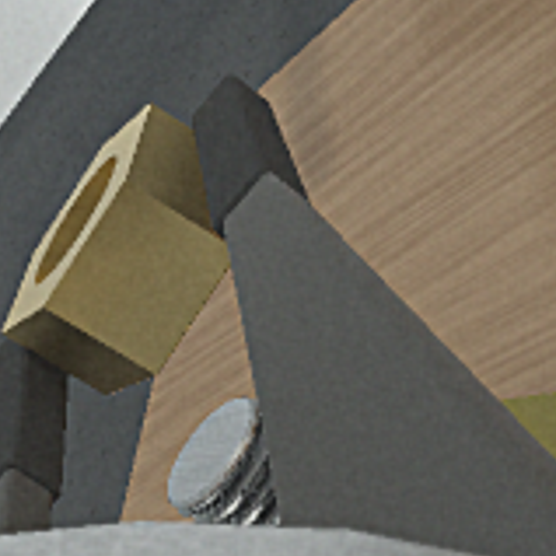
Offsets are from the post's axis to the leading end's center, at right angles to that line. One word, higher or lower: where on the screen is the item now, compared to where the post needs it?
higher
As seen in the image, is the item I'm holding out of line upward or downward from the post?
upward
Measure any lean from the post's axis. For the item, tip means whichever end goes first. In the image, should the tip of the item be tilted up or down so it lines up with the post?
down
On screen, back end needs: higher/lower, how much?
Higher, 7°
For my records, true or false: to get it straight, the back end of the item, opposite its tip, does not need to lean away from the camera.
True
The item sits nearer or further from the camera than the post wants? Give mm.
Nearer, 9.4 mm.
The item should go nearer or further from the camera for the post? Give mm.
Further, 9.4 mm.
